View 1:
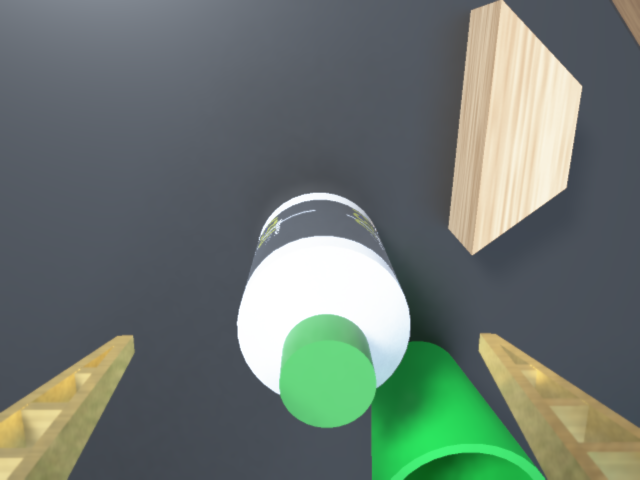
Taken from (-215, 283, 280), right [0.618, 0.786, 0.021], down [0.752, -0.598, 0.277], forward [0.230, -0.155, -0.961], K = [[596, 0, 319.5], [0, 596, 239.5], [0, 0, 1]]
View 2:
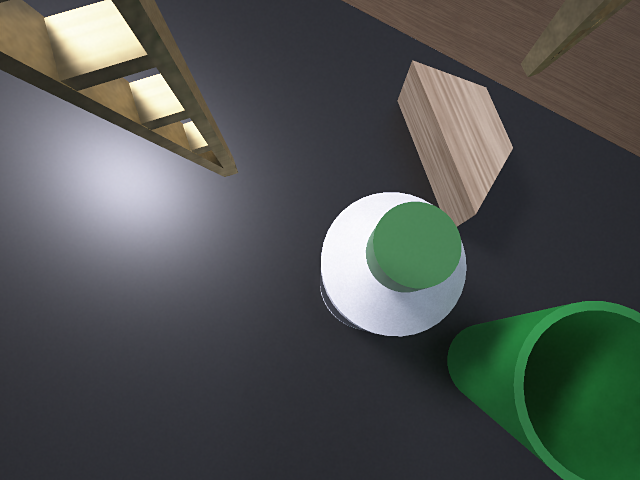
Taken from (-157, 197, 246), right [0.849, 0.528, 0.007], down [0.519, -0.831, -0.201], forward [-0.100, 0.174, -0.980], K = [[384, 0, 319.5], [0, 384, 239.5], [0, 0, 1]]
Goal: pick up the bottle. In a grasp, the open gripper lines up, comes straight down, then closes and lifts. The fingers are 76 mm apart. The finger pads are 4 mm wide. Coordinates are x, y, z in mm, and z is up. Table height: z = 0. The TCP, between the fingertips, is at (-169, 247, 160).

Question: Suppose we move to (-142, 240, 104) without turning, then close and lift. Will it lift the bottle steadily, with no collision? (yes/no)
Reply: yes

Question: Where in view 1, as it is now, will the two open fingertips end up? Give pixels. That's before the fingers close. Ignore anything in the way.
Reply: (224, 339) and (460, 338)

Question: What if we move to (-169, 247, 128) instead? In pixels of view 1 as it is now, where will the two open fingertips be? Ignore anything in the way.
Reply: (166, 291) and (446, 290)

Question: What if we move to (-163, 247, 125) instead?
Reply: (181, 303) and (455, 302)

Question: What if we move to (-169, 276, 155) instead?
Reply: (236, 259) and (579, 258)
